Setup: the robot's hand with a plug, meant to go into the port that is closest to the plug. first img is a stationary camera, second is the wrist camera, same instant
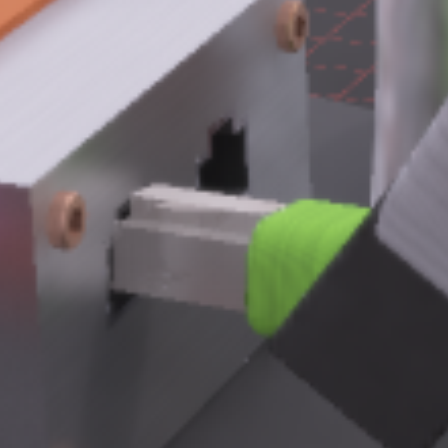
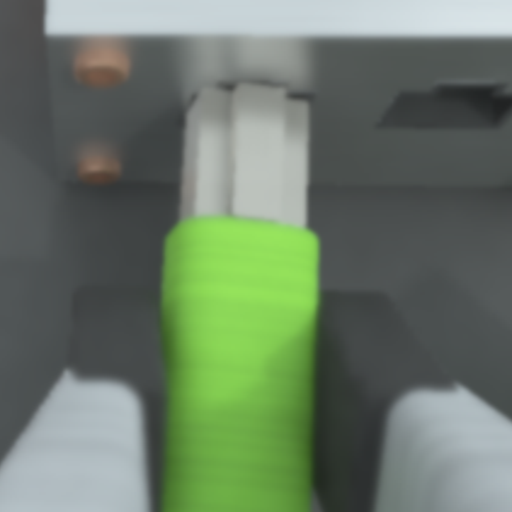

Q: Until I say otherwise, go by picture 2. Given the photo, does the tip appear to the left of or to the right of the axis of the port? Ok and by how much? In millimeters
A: right, 0.3 mm
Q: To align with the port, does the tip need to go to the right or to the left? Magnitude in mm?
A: left, 0.3 mm
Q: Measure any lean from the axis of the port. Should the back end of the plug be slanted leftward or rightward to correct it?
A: It should be slanted rightward.
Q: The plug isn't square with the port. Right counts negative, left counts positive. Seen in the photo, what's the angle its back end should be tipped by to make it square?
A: -4°
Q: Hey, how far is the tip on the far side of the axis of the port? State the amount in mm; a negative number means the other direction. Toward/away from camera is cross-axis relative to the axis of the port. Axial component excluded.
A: -1.7
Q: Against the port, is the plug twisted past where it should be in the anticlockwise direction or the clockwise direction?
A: clockwise
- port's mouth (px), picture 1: (135, 259)
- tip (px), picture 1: (139, 243)
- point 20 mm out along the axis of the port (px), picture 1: (325, 283)
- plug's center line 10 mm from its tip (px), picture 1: (230, 258)
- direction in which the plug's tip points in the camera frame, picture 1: [-0.89, -0.13, 0.43]
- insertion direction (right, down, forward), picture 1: [-0.92, -0.11, 0.38]
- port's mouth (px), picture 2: (243, 109)
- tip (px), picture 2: (246, 106)
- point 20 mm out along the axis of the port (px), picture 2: (248, 281)
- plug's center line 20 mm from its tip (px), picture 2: (238, 282)
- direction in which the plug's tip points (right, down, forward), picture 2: [0.10, -0.96, 0.26]
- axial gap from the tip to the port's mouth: 0.5 mm
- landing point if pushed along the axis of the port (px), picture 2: (246, 101)
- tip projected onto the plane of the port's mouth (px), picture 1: (134, 243)
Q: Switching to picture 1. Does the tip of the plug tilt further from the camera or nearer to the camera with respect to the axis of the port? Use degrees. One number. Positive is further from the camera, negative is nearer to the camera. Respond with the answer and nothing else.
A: 3
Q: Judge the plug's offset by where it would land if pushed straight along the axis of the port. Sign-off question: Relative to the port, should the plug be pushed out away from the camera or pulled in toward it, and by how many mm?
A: Out away from the camera, 0.7 mm
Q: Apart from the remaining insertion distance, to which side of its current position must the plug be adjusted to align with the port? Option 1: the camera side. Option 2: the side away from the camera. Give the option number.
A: 2
